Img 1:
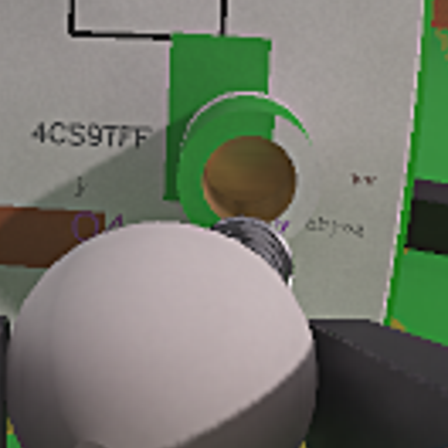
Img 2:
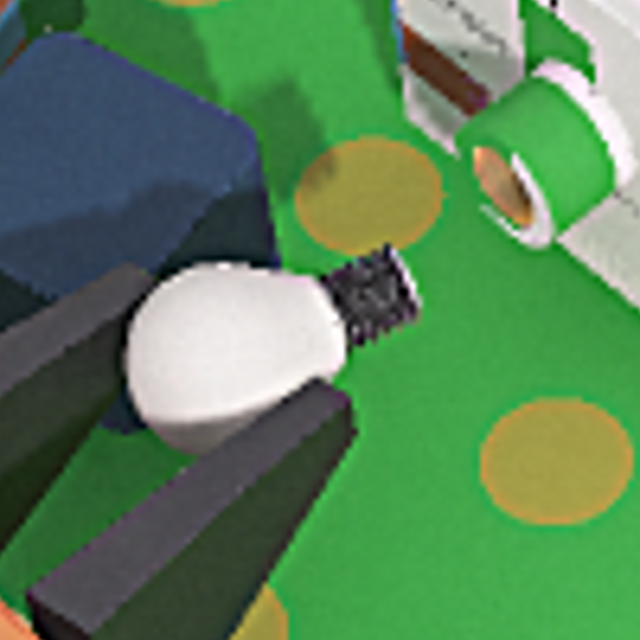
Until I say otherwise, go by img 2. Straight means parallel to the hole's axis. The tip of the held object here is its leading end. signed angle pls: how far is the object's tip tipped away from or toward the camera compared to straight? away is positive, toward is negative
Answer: -11°

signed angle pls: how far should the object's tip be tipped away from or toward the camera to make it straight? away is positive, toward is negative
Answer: +11°

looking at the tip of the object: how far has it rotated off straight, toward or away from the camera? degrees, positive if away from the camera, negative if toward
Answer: -11°

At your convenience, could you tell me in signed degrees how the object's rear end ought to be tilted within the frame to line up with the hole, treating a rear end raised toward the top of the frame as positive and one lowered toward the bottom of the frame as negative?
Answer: -13°

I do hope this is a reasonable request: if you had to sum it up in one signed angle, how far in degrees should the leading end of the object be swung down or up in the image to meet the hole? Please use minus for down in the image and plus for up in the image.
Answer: +13°

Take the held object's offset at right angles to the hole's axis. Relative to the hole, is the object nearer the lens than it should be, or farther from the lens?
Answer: Farther

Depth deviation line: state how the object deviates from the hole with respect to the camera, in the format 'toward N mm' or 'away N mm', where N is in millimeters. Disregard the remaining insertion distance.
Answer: away 4 mm

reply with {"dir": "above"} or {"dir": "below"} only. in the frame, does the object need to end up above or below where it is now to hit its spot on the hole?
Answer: {"dir": "above"}
